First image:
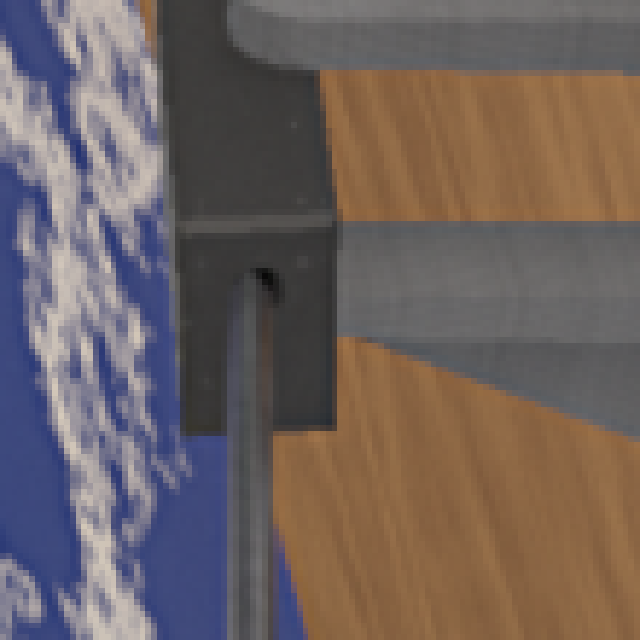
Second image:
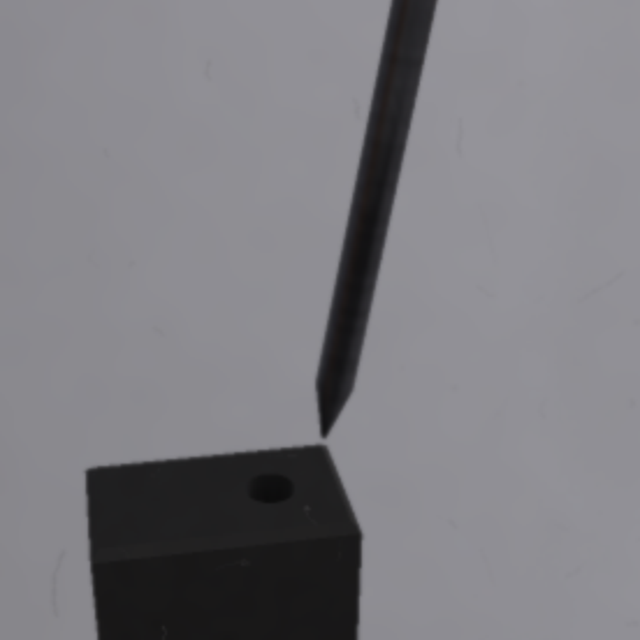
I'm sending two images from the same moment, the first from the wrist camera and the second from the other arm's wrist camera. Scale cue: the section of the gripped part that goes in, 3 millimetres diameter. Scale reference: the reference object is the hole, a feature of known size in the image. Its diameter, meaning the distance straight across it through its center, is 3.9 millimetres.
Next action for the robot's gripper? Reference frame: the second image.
Tilt the gripped part's rear end 9.6° left and 5.6° towards the camera, pivoting on its tip. Move the gripped part 4.1 mm left and 1.8 mm towards the camera. Then guide it straight in.
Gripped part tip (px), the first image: (249, 270)
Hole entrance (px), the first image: (260, 289)
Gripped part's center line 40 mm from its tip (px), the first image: (251, 574)
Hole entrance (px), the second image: (270, 488)
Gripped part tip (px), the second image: (323, 437)
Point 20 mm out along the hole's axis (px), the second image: (268, 250)
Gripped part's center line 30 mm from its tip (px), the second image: (405, 44)
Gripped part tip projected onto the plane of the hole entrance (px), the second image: (322, 475)
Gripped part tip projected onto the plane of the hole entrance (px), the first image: (245, 240)
